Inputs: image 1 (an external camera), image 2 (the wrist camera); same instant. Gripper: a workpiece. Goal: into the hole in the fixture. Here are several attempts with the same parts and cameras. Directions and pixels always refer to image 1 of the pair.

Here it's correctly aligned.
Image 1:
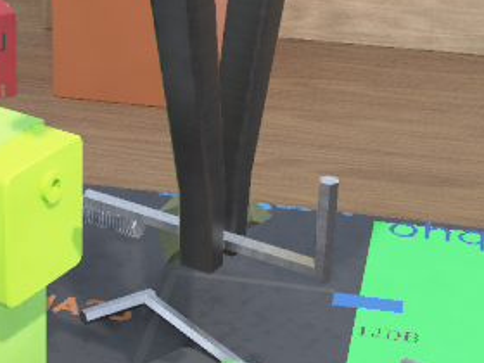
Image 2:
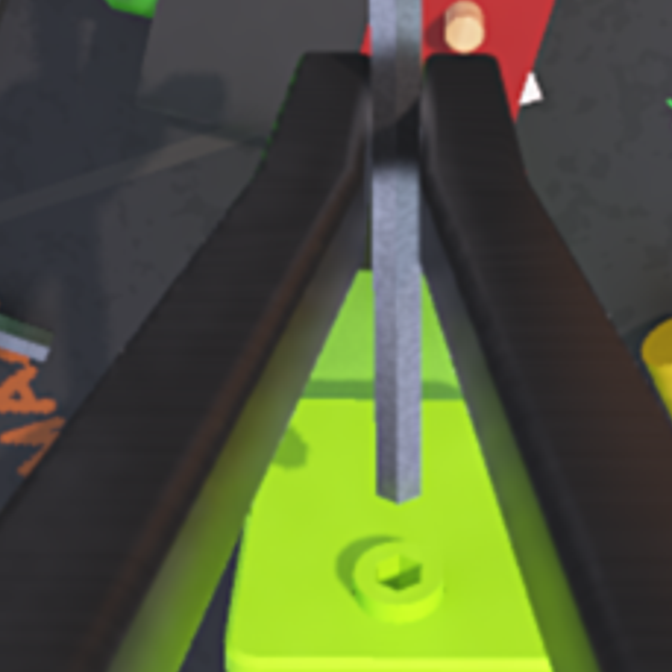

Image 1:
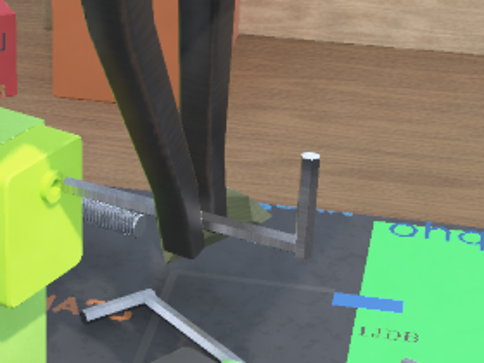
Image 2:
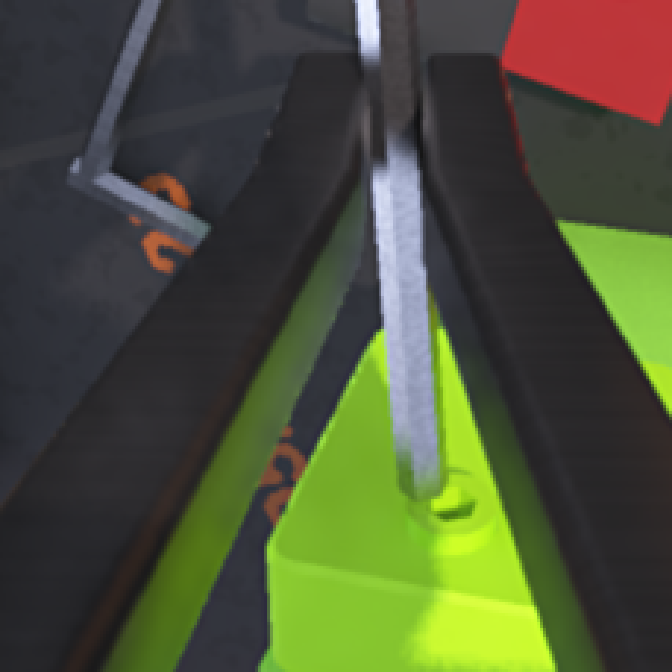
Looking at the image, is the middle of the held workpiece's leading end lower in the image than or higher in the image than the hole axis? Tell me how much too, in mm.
1.6 mm higher
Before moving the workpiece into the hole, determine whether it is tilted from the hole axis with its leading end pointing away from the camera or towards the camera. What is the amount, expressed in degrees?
3° towards
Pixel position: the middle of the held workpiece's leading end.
(65, 184)
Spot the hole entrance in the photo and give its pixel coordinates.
(55, 187)
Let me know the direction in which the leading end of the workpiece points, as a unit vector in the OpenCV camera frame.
[-0.84, -0.22, 0.49]
